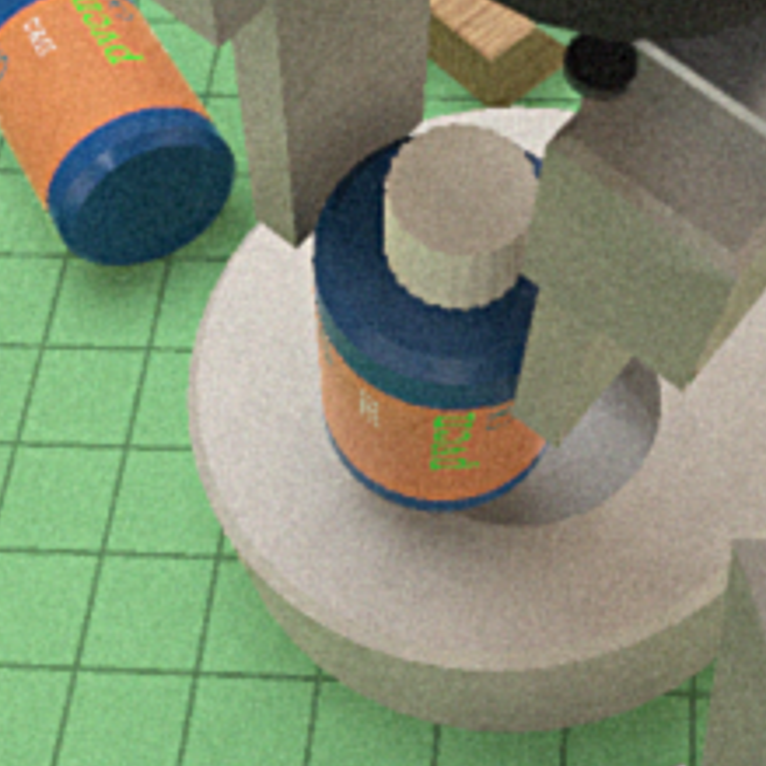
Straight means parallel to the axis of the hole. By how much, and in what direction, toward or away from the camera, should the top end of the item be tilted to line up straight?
8° away from the camera
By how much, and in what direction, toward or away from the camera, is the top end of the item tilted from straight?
8° toward the camera
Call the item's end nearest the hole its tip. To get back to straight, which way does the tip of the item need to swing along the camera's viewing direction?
Toward the camera
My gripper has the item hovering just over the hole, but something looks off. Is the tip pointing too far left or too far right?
Too far left.
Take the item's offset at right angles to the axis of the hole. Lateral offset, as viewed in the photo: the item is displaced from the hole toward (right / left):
Left
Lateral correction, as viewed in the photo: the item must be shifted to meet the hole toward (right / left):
Right
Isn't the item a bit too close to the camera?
Yes
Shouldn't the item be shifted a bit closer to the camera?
No
